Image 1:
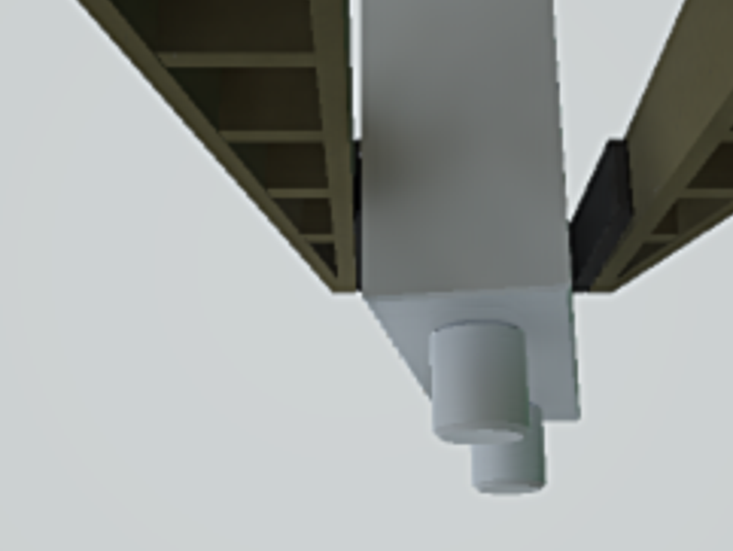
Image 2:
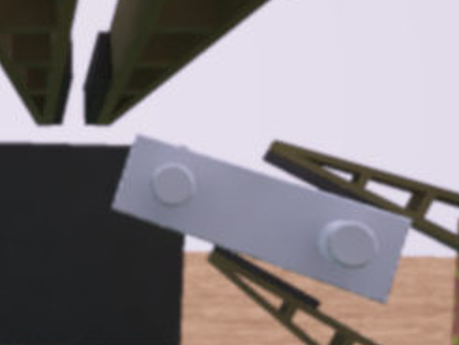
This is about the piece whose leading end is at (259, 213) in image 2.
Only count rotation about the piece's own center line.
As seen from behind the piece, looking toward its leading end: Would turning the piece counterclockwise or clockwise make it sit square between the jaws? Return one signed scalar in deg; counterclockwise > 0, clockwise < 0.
10.7

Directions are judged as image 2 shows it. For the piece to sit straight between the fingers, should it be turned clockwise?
Yes

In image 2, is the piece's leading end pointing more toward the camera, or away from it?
Toward
